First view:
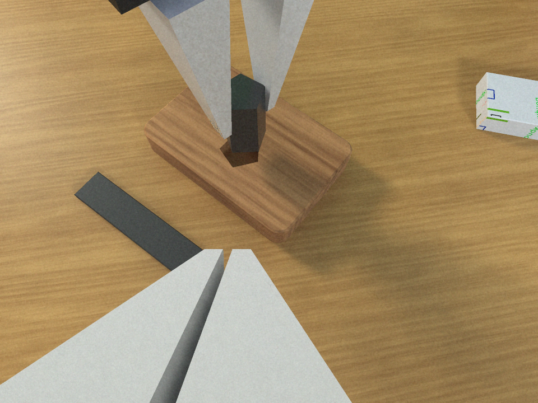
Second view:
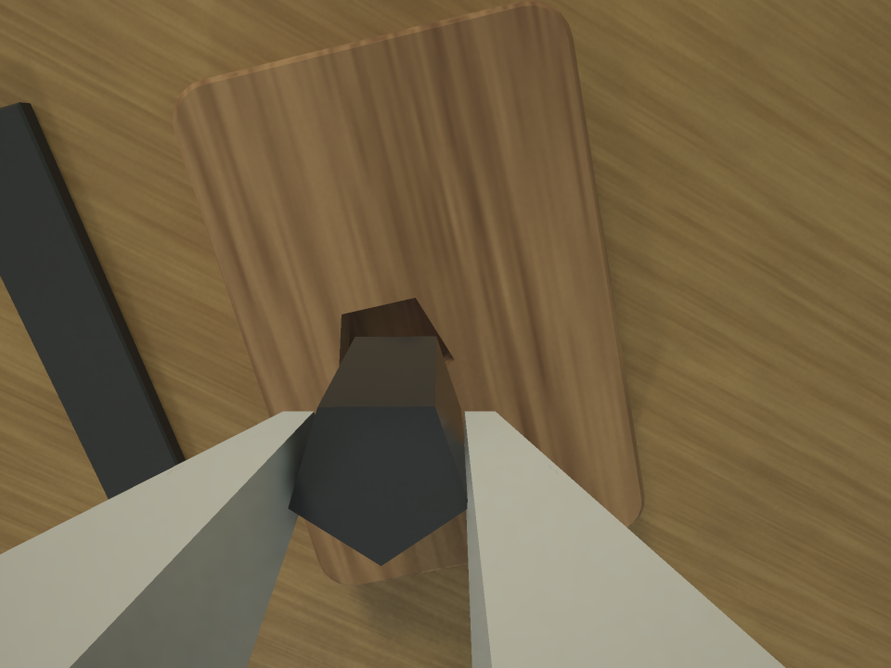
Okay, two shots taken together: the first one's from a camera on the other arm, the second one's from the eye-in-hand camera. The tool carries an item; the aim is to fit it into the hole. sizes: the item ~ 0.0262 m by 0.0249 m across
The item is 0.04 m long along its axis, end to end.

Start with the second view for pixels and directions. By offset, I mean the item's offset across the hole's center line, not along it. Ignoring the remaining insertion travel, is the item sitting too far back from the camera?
Yes.

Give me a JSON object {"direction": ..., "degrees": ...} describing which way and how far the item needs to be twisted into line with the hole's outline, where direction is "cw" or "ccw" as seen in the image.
{"direction": "ccw", "degrees": 13}

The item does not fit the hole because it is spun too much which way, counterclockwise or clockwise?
clockwise

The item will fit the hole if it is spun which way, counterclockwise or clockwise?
counterclockwise

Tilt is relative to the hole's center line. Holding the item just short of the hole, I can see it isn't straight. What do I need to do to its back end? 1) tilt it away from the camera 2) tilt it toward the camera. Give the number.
1

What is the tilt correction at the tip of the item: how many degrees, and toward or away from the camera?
2° toward the camera

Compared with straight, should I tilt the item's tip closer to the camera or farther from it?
Closer to the camera.

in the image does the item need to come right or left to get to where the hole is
left
